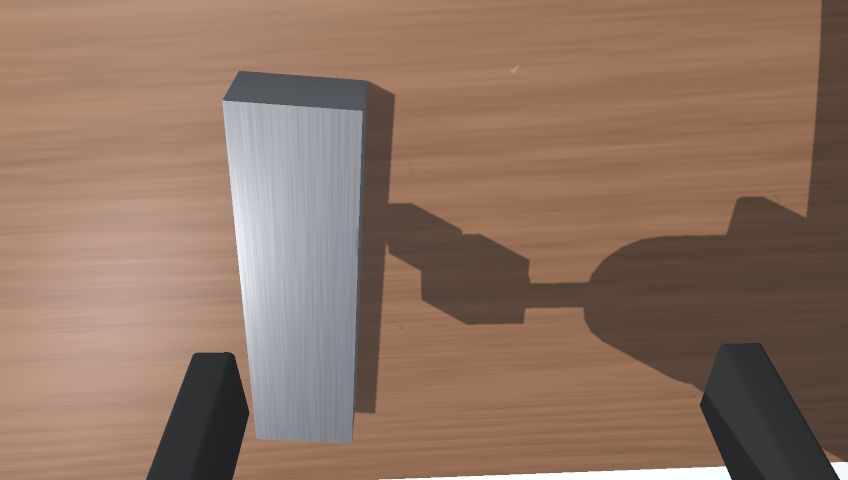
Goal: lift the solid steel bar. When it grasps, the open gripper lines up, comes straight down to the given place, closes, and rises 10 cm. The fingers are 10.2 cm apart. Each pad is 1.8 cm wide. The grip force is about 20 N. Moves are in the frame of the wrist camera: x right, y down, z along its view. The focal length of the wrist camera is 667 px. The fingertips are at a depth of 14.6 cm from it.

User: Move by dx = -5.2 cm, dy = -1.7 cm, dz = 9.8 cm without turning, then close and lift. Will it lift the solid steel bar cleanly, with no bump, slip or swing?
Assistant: Yes

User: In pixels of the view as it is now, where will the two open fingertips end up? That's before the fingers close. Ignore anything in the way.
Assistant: (174, 278) and (452, 273)

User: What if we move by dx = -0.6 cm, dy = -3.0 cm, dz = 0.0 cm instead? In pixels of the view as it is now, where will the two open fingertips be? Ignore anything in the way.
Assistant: (214, 248) and (679, 240)

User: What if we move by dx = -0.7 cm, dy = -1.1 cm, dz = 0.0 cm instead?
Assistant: (209, 331) and (674, 323)

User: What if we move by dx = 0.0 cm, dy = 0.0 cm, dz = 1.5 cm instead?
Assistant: (260, 370) and (682, 363)
